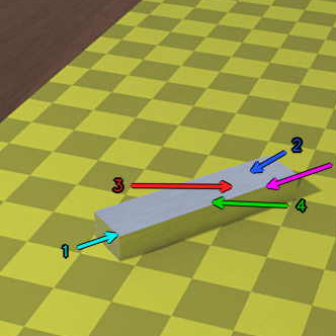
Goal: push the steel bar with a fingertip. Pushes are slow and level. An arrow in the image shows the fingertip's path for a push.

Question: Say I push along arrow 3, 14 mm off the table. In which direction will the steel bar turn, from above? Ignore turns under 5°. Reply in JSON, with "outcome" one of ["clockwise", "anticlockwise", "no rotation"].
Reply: {"outcome": "clockwise"}
